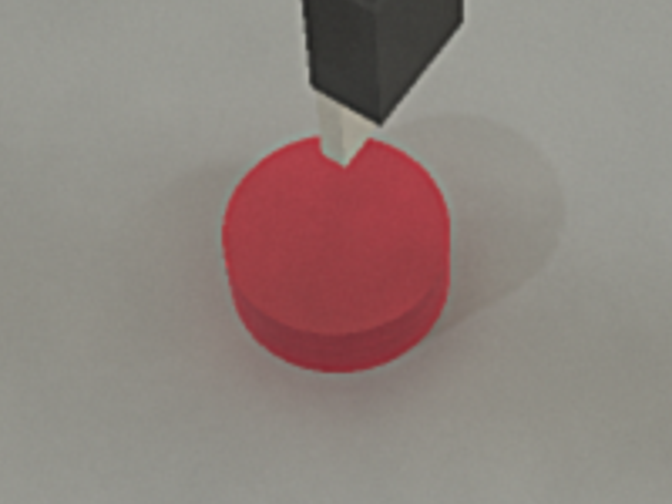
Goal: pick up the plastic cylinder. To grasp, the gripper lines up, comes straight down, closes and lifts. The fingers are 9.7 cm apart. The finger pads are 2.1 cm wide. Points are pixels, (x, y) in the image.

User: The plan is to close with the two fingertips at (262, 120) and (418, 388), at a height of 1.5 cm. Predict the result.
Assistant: It's held firmly, and lifts cleanly.
